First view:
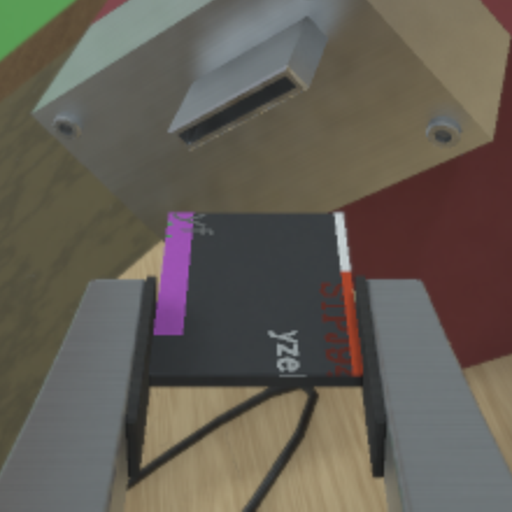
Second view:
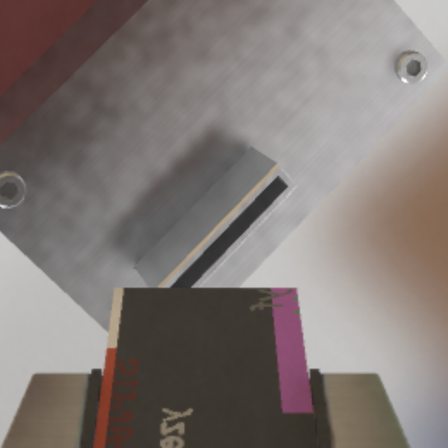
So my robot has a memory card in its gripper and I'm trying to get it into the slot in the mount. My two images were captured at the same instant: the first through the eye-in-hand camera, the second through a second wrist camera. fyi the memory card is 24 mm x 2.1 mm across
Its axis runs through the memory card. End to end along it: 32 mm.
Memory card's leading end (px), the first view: (255, 218)
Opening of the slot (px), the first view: (234, 111)
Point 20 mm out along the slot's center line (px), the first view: (192, 203)
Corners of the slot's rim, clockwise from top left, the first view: (177, 134), (285, 75), (296, 87), (187, 145)
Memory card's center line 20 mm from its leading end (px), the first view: (255, 312)
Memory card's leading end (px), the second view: (205, 294)
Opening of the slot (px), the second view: (227, 238)
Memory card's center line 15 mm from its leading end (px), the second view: (205, 363)
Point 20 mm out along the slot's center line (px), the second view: (271, 280)
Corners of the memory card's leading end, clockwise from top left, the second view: (114, 287), (296, 287), (296, 300), (115, 300)
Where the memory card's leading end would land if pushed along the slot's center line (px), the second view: (166, 248)
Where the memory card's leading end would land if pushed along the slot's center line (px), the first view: (294, 120)
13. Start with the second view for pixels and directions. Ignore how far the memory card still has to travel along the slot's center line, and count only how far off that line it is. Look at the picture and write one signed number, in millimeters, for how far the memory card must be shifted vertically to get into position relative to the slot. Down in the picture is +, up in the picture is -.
-0.7 mm
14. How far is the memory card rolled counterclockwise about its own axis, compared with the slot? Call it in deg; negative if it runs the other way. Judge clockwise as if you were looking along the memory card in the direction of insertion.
-41
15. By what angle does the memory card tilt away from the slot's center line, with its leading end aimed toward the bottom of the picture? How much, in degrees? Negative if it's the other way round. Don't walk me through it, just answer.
-14
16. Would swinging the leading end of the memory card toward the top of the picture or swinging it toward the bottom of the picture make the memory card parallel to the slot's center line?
Down
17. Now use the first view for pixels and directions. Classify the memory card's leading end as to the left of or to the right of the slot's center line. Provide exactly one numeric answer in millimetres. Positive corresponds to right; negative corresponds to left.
8.9
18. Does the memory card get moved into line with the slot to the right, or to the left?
left
